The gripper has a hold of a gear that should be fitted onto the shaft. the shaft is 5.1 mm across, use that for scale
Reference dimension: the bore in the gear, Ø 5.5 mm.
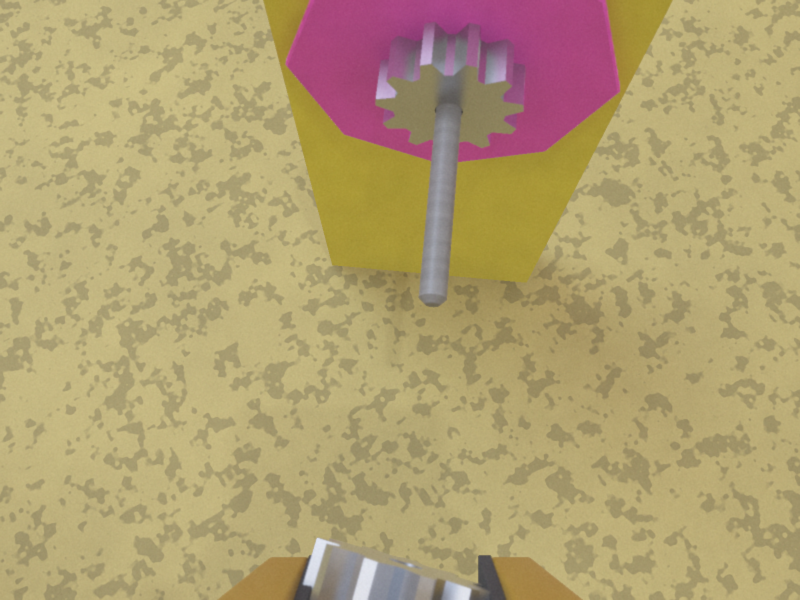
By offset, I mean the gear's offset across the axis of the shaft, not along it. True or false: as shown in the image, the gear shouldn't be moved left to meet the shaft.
True

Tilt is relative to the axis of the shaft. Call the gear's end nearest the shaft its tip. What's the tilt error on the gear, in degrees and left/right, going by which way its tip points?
10.3° right

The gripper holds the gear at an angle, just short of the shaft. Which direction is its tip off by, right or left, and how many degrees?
Right, 10.3 degrees

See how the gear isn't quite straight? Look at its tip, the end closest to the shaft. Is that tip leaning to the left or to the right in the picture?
Right
